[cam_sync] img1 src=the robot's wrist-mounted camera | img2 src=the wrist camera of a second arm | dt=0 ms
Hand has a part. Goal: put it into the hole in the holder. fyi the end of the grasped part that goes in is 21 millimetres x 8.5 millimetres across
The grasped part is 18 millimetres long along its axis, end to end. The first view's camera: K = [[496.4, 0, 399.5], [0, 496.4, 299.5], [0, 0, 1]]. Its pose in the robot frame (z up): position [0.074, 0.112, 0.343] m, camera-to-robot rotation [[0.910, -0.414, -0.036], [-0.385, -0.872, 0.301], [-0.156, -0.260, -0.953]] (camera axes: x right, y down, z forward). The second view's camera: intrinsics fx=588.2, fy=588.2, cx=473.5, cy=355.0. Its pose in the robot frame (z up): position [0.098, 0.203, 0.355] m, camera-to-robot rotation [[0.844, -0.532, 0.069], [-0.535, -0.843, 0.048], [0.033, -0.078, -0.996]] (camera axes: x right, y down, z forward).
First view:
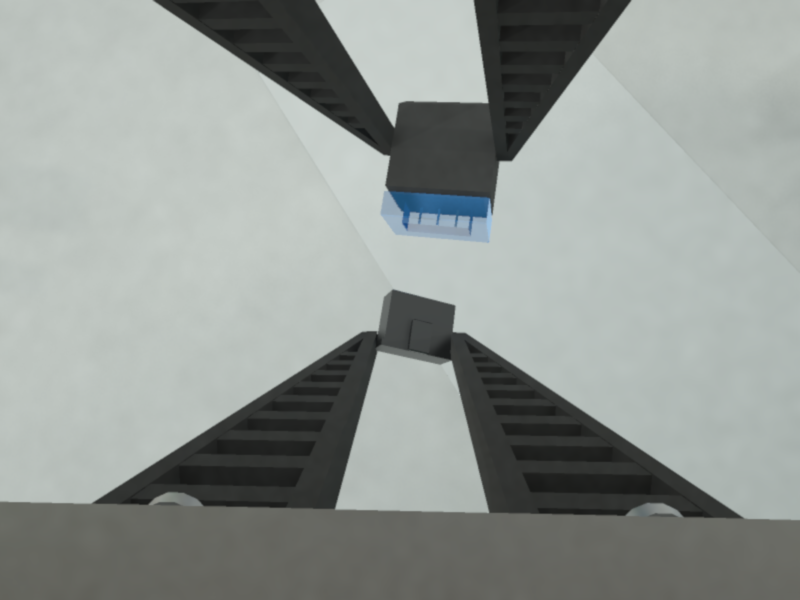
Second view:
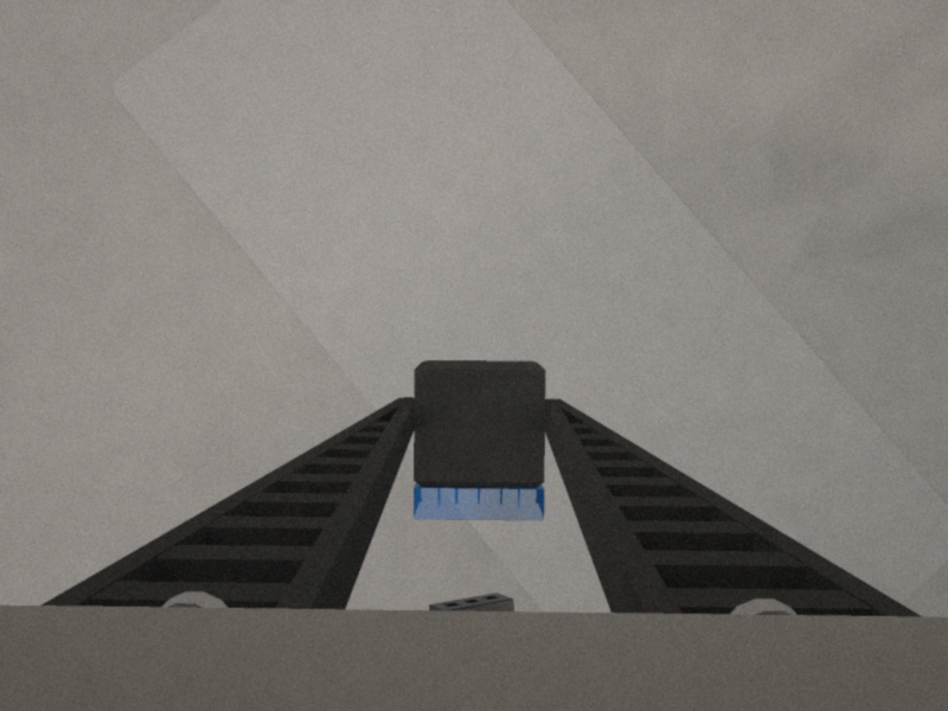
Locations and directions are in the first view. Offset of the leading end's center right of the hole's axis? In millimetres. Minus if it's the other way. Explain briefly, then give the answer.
Leading end at [419, 300], hole at [436, 229]
Gap along the axis ≈ 23.9 mm
Pushed straight in, it lands at [430, 227]
Its miss has a component of 6.3 px left
Scale that way ≈ 3.12 px/mm
Offset = 6.3 / 3.12 = 2.0 mm
=> -2.0
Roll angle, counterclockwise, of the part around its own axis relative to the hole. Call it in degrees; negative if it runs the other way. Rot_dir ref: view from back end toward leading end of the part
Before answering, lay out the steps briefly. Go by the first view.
Across its leading end, its midline runs from [388, 292] to [450, 308]
Matched to the hole, that would run from [387, 298] to [453, 303]
So it's rolled about 30° clockwise
=> -30
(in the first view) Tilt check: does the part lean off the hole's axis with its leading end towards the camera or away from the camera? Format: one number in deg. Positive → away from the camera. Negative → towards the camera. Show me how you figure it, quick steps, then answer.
If it were straight, the part would be seen about 81° from end-on
It's seen about 71° from end-on
Its back end leans 81 - 71 = 10° towards the camera, so its leading end points away from the camera
=> 10
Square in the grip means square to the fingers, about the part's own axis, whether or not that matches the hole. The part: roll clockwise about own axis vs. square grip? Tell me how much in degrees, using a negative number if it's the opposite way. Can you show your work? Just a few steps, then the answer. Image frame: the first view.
Across its leading end, its midline runs from [388, 292] to [450, 308]
Square in the fingers, that would run from [386, 296] to [453, 304]
So it's rolled about 21° clockwise
=> 21
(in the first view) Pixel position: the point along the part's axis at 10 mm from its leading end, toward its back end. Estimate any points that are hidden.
[415, 331]
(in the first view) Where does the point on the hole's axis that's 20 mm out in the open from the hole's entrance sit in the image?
[427, 290]
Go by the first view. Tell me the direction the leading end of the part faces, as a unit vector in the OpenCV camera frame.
[0.14, -0.94, 0.32]
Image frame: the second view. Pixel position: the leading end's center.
[471, 601]
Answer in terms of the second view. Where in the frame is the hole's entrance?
[478, 509]
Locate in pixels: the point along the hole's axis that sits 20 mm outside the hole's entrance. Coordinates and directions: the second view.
[478, 583]
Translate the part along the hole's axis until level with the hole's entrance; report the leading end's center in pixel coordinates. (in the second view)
[472, 511]
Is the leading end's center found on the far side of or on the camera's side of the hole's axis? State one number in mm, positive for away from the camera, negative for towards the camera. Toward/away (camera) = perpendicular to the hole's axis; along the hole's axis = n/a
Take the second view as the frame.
-2.0
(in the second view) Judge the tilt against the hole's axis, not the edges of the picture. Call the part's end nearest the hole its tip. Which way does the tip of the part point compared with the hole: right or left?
Left
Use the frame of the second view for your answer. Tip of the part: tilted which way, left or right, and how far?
2° to the left
